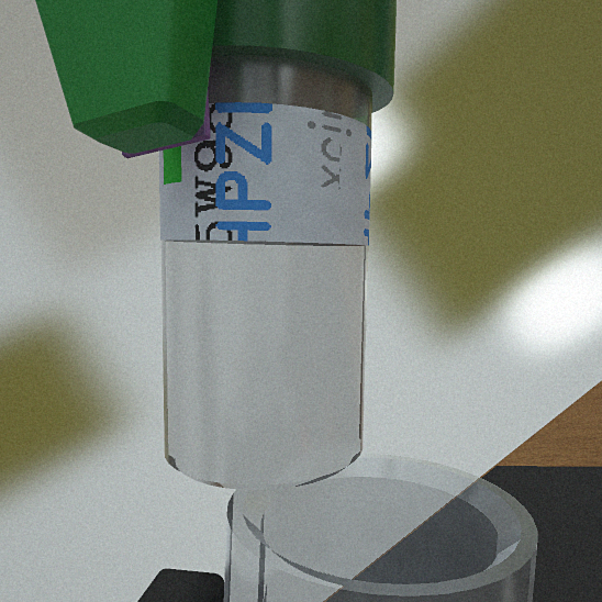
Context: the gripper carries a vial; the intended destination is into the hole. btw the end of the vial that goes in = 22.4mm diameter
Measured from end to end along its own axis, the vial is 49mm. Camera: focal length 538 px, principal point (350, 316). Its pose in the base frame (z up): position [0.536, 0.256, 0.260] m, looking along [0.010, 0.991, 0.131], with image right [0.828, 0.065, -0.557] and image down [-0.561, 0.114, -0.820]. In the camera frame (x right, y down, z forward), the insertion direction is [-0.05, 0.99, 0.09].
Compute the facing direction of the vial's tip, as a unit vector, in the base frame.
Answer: [-0.58, 0.23, -0.79]

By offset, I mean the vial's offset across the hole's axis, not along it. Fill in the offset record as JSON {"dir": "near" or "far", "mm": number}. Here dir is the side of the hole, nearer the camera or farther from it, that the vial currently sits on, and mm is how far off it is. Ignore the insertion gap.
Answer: {"dir": "far", "mm": 6.3}

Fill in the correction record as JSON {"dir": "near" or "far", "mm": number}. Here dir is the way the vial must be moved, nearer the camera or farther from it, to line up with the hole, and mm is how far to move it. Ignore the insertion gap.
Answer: {"dir": "near", "mm": 6.3}

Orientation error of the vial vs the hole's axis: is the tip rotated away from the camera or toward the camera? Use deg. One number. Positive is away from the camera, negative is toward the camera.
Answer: 1

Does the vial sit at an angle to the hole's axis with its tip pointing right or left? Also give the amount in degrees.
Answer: 2° right

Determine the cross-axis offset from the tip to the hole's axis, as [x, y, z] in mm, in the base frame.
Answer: [10.1, -4.7, -9.0]

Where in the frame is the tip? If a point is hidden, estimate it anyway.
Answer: (266, 452)

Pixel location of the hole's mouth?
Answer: (380, 505)

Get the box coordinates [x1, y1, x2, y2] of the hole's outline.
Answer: [262, 462, 500, 570]

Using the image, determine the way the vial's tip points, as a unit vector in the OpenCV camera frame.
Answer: [-0.02, 0.99, 0.11]

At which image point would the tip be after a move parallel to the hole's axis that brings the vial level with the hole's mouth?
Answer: (265, 477)
